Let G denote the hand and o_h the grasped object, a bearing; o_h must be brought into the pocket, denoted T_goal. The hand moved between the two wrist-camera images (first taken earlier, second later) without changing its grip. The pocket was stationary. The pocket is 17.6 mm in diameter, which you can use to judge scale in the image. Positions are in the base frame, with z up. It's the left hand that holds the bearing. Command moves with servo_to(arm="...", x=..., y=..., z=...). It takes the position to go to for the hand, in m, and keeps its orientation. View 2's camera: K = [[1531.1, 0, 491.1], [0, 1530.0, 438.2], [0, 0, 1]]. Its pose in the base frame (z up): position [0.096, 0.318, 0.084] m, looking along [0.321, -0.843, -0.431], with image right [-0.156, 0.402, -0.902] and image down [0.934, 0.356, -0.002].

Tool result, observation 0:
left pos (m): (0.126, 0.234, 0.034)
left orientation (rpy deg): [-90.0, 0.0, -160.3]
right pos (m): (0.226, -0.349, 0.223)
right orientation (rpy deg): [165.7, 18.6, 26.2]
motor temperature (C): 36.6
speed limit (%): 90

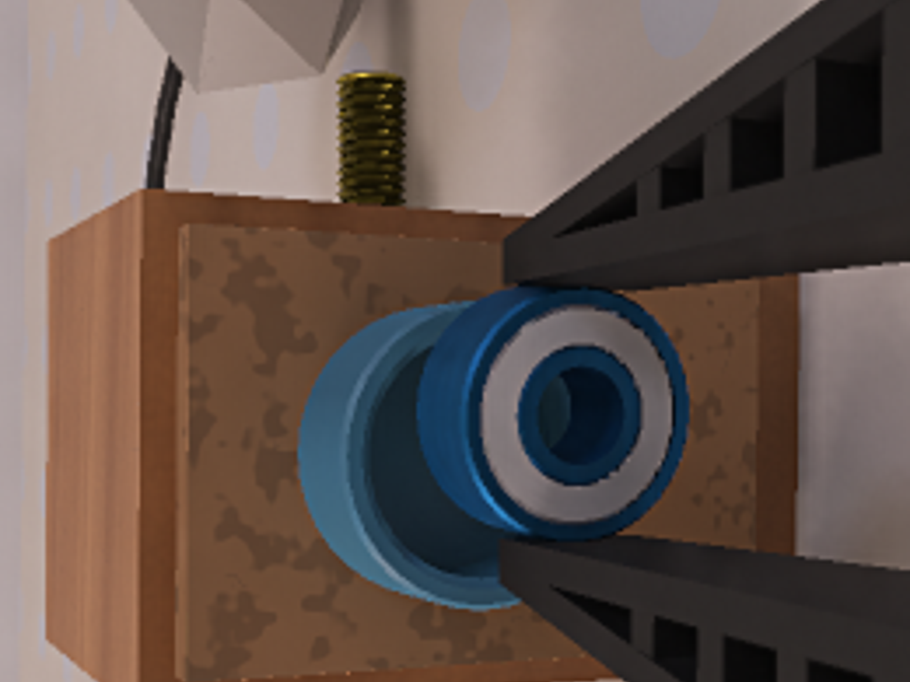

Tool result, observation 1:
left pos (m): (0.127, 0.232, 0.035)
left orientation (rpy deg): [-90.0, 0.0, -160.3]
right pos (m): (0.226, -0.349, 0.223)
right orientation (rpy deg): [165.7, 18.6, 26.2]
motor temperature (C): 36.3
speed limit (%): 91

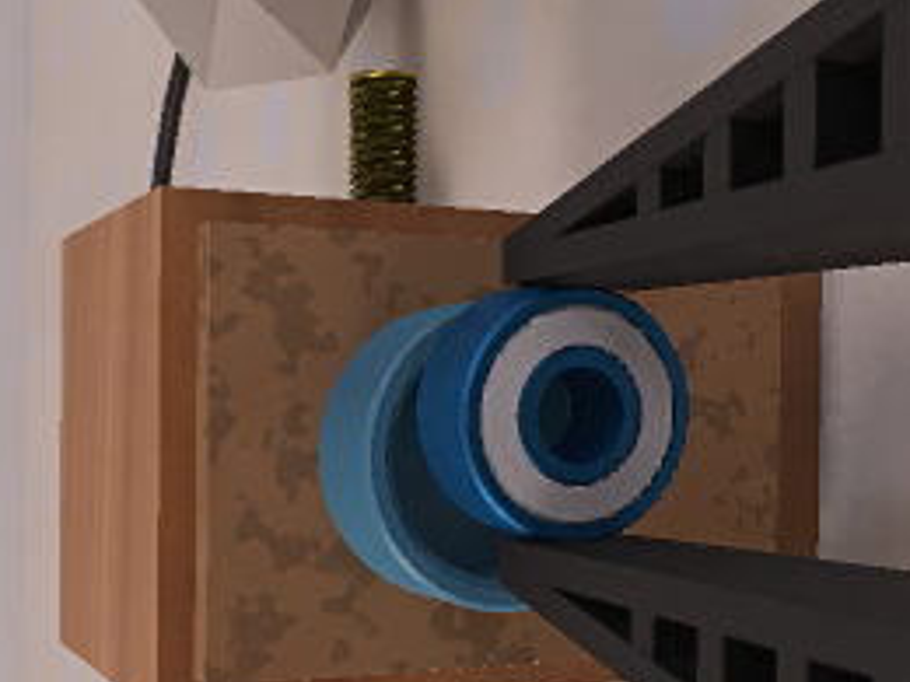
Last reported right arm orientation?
[165.7, 18.6, 26.2]

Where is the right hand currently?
(0.226, -0.349, 0.223)
